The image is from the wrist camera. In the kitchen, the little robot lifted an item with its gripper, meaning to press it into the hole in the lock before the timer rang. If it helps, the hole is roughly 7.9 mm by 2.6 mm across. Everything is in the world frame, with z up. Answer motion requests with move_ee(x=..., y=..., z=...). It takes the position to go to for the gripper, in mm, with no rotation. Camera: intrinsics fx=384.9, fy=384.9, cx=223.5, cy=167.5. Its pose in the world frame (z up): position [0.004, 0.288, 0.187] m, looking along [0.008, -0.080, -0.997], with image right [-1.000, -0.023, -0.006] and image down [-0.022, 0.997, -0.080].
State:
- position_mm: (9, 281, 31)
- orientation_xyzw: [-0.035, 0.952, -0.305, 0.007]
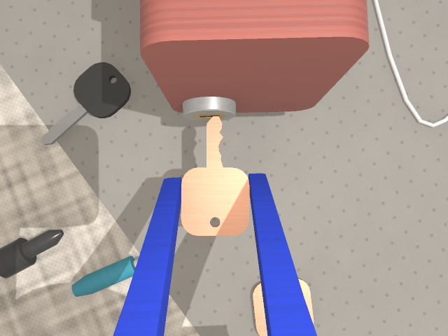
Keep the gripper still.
move_ee(x=9, y=281, z=31)

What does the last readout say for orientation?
[-0.035, 0.952, -0.305, 0.007]
